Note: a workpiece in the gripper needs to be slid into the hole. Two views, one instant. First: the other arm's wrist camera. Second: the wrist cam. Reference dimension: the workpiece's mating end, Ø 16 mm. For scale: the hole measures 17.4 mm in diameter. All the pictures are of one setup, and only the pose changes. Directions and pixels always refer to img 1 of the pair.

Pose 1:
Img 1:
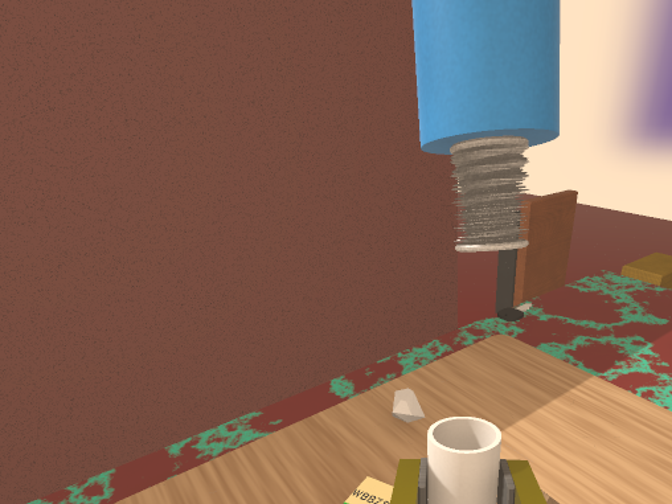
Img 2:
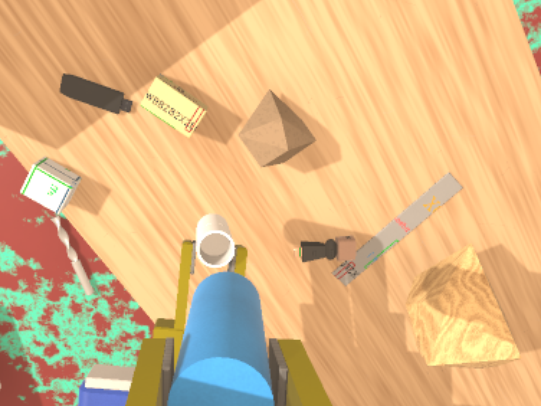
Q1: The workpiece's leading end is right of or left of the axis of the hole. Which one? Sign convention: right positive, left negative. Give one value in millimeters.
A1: 4

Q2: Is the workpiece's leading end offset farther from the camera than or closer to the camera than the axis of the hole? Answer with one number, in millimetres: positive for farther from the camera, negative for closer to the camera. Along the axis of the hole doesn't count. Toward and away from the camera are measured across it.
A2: -7

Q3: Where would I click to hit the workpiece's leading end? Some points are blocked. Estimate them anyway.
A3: (491, 248)

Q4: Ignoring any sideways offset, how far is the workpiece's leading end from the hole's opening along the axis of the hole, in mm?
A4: 49 mm

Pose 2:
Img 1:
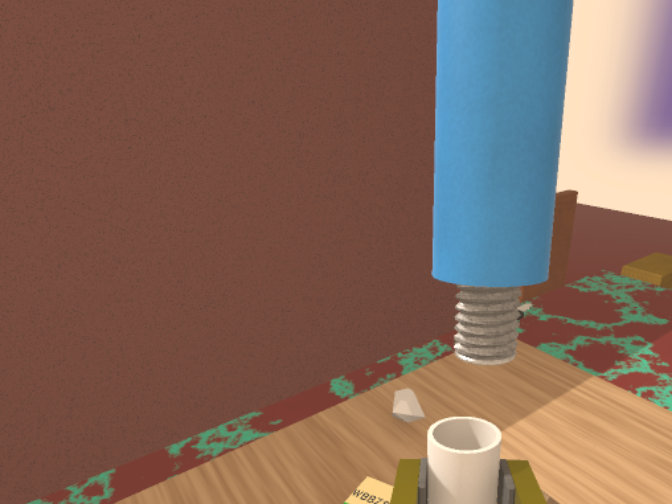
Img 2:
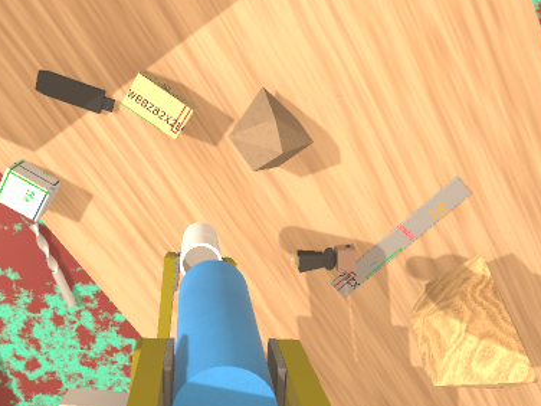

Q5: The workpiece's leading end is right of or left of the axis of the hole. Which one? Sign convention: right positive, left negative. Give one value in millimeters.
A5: 4

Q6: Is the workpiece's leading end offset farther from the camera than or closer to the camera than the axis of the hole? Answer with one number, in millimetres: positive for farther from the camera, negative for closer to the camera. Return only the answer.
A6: 1

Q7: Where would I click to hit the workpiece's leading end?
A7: (485, 355)

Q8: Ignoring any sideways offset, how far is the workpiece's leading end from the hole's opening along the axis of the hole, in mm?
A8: 23 mm

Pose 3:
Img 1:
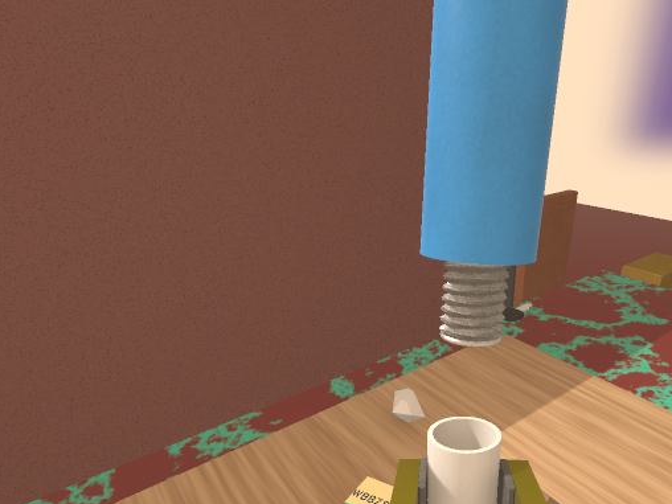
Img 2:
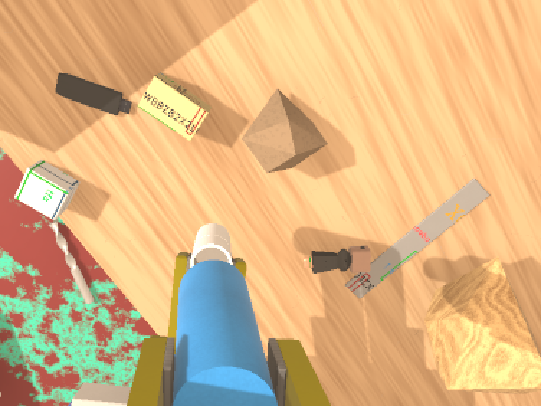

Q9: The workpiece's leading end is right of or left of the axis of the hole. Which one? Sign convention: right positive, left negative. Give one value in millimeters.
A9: 1

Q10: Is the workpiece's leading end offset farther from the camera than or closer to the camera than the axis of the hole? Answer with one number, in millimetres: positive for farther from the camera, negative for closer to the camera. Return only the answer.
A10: 2

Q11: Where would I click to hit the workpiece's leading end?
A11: (470, 337)

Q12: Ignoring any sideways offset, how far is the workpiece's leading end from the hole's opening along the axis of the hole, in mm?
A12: 27 mm
